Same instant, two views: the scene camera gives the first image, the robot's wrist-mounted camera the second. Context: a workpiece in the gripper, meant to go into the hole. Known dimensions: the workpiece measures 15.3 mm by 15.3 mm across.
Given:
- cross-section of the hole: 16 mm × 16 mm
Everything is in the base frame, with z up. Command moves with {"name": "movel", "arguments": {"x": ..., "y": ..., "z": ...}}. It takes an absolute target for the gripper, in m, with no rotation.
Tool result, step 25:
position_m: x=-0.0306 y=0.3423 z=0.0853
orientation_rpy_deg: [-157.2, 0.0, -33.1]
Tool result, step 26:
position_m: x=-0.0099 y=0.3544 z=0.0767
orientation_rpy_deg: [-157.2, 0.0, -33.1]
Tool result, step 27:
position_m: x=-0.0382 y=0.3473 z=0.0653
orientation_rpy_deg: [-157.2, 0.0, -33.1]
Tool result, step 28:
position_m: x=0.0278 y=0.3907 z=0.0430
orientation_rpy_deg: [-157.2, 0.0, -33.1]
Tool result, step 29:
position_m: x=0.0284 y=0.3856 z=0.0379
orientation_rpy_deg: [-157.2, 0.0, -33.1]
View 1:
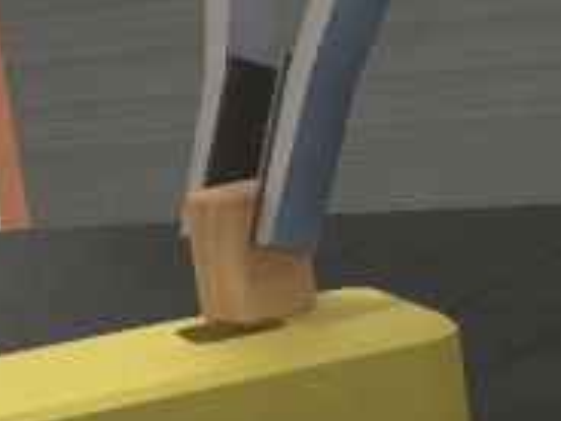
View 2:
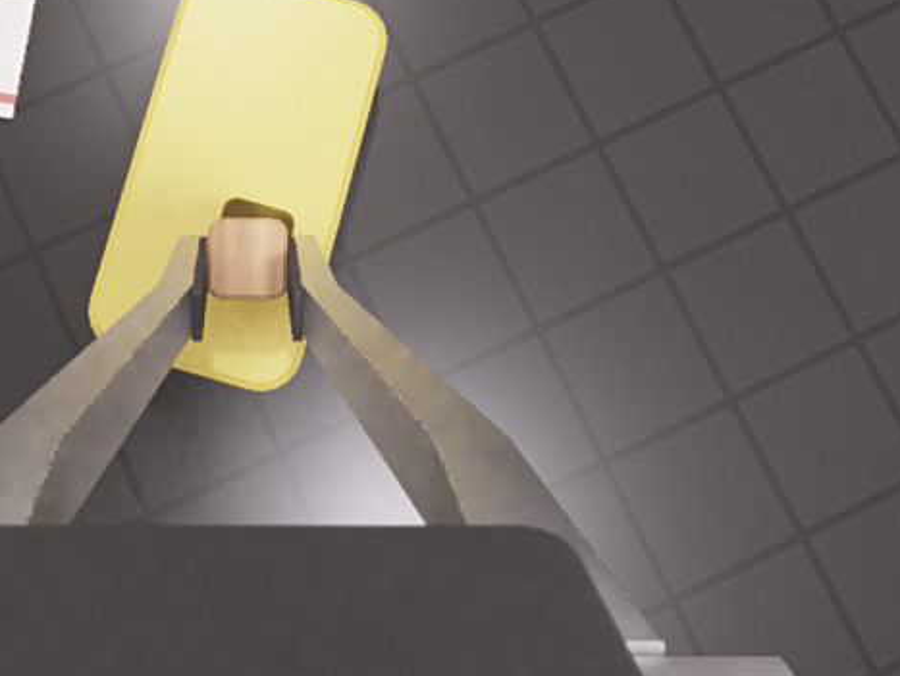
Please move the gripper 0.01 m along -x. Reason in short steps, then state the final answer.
Now at x=0.0284 y=0.3856 z=0.0379
Move by x=-0.0100 y=0.0000 z=0.0000
x: 0.0284 - 0.0100 = 0.0184
y: 0.3856 + 0.0000 = 0.3856
z: 0.0379 + 0.0000 = 0.0379
Final answer: {"name": "movel", "arguments": {"x": 0.0184, "y": 0.3856, "z": 0.0379}}
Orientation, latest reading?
[-157.2, 0.0, -33.1]
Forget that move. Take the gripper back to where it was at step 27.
{"name": "movel", "arguments": {"x": -0.0382, "y": 0.3473, "z": 0.0653}}
